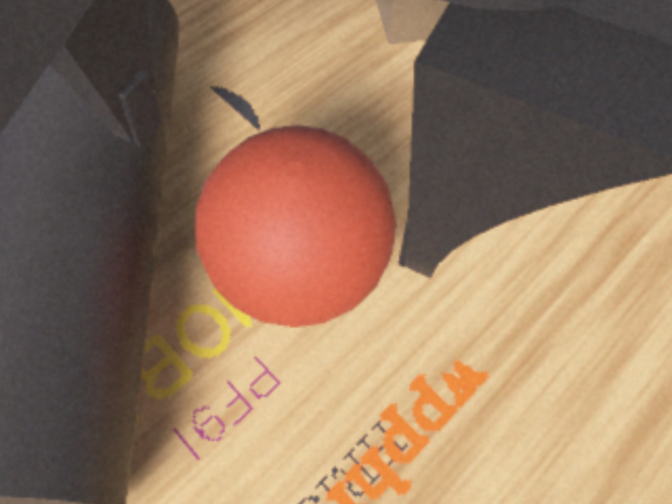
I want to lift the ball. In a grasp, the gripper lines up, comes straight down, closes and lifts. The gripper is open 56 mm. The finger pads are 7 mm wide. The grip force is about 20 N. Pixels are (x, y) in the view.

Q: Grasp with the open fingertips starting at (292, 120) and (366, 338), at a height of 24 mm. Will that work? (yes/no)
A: yes
